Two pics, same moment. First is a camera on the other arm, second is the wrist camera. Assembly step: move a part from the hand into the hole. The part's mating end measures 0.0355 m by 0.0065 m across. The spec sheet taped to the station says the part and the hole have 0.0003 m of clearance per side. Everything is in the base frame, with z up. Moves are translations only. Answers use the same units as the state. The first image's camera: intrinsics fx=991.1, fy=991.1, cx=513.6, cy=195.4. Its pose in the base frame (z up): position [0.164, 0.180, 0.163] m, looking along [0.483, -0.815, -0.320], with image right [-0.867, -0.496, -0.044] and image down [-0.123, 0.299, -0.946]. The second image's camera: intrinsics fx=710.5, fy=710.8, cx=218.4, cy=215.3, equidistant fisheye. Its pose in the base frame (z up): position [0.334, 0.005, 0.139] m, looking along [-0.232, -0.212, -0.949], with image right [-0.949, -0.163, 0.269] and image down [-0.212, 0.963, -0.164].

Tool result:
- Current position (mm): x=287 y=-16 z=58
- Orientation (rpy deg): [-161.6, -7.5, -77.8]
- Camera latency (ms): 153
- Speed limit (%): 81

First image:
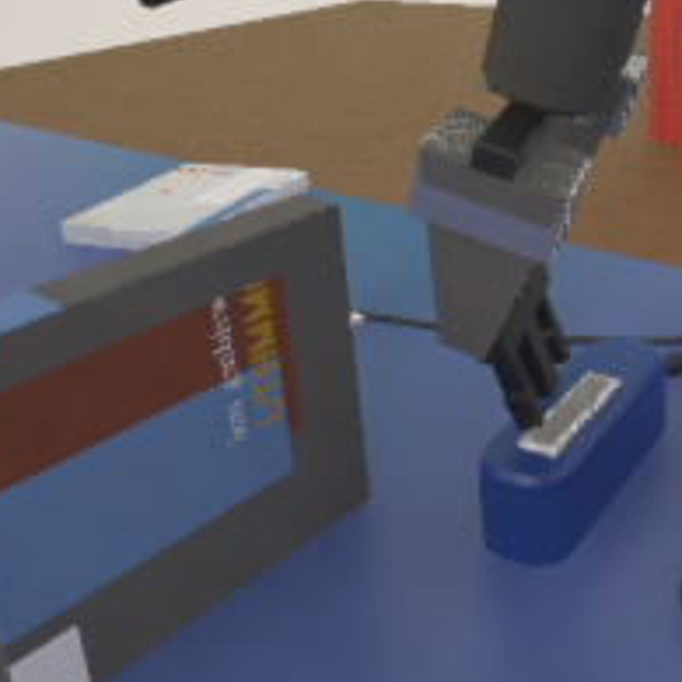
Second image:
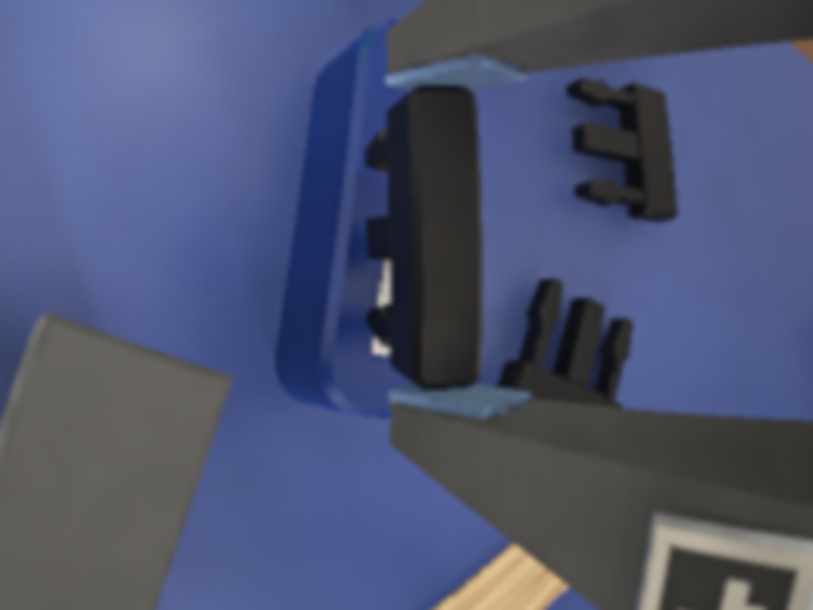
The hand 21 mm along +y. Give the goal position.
x=287 y=5 z=58
